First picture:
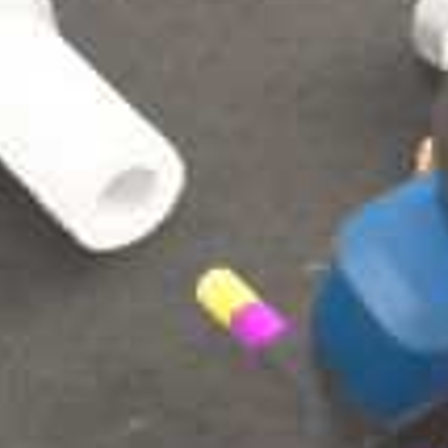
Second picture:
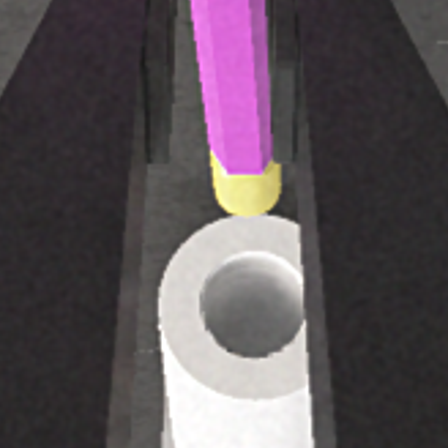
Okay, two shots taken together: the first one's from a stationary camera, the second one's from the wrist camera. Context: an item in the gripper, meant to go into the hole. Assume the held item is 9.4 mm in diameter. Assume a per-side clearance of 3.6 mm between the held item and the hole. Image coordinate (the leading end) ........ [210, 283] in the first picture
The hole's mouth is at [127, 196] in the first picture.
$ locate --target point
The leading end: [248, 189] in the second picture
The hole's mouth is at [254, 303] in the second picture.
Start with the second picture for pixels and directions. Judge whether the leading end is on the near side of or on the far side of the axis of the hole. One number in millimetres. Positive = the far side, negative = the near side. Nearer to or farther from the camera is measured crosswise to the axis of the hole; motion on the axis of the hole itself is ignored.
4
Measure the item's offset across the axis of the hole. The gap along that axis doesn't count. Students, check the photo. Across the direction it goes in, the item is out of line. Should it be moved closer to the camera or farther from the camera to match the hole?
Closer
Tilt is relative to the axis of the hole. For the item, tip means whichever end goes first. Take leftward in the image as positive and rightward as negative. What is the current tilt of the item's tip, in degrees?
-2.5°
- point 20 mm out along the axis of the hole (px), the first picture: [175, 244]
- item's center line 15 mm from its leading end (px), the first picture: [250, 320]
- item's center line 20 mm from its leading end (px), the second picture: [241, 121]
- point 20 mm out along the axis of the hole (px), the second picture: [254, 252]
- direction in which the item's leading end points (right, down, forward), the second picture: [0.06, 0.63, 0.77]
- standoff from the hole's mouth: 32 mm
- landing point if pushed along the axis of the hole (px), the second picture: [248, 278]
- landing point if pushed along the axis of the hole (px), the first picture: [133, 206]
